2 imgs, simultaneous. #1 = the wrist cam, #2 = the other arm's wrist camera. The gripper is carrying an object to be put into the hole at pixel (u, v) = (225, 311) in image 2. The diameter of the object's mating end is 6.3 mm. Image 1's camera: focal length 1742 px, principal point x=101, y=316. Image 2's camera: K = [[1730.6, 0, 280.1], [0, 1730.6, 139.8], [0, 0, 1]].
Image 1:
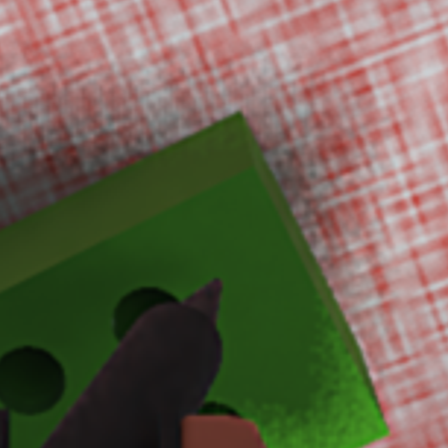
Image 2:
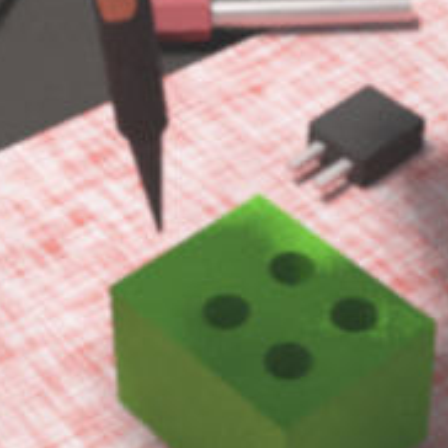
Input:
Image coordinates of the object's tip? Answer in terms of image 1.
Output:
x=216, y=284
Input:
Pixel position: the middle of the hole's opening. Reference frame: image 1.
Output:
x=149, y=322
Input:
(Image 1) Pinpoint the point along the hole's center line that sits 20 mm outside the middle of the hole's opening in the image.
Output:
x=149, y=384
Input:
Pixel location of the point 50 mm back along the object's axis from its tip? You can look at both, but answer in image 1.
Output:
x=133, y=416
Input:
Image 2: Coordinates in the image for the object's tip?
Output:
x=160, y=230
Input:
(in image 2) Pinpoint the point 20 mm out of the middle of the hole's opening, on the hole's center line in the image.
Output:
x=224, y=226
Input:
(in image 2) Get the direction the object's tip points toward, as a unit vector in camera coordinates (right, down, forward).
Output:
[0.04, 0.63, 0.78]
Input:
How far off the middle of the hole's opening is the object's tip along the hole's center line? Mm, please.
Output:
15 mm
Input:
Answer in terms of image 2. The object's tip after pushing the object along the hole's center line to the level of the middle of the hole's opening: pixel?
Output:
x=163, y=293
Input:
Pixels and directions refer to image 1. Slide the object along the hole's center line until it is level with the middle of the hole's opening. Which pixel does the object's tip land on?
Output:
x=211, y=243
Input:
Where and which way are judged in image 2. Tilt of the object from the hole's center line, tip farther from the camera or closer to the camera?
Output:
Farther
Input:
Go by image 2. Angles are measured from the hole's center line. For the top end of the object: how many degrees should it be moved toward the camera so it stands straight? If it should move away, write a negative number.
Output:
-10°
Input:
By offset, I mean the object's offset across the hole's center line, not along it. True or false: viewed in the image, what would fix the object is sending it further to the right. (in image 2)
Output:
True
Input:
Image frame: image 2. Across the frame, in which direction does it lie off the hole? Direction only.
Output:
left
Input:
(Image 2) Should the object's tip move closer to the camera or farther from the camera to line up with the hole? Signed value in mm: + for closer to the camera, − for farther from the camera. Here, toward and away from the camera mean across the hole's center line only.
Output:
5
